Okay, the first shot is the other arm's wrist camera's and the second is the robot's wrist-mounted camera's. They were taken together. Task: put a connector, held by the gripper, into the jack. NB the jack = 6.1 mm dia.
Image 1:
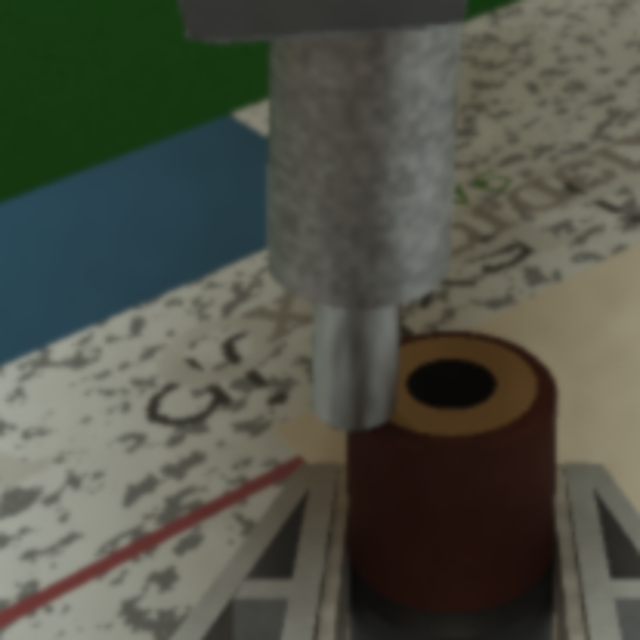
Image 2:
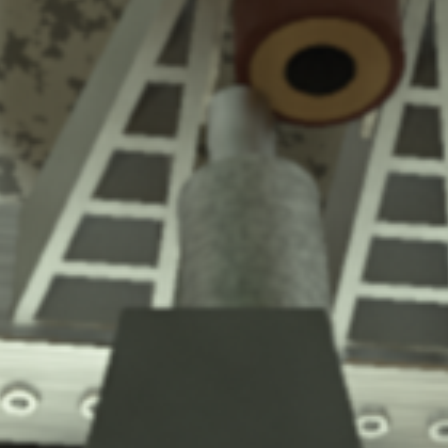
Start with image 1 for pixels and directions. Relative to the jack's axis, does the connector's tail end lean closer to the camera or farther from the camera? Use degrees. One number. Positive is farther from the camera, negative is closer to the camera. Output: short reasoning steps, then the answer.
If it were straight, the connector would be seen about 56° from end-on
It's seen about 55° from end-on
Its tail end leans 56 - 55 = 1° closer to the camera, so its tip points farther from the camera
So: -1
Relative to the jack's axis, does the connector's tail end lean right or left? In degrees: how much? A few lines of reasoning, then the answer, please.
Tip at (354, 414)
20 mm back along its center line: (363, 127)
If it were straight, that would be at (348, 124)
The difference has a component of 14.6 px right
At about 16.49 px/mm, that's 14.6 / 16.49 = 0.9 mm
Its tail end leans asin(0.9 / 20) = 3° that way, so its tip points left
So: right, 3°
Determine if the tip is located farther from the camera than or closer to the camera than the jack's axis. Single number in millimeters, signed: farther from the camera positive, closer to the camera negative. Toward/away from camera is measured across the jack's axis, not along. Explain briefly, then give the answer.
Image 1: tip at (354, 414), jack at (451, 384)
Image 2: tip at (238, 102), jack at (320, 70)
Let g be the gap along the axis, d the offset away from image 1's camera, and s the offset to the right in image 1
s ≈ -6.4 mm
In image 1 it looks -1.8 mm out along the axis: 0.84 g + 0.54 d + 0.02 s = -1.8
In image 2 it looks 2.1 mm out along the axis: 0.69 g - 0.71 d + 0.14 s = 2.1
Solving: g = 0.4 mm, d = -3.8 mm
So: -3.8
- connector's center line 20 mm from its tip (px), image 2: (255, 290)
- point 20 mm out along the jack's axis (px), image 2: (333, 255)
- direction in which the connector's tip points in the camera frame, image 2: [-0.06, -0.78, 0.62]
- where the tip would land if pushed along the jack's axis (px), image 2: (238, 99)
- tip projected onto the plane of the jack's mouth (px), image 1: (354, 420)
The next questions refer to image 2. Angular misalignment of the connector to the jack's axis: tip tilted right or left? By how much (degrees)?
left, 2°
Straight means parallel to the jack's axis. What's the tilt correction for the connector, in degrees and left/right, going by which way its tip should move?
2° right
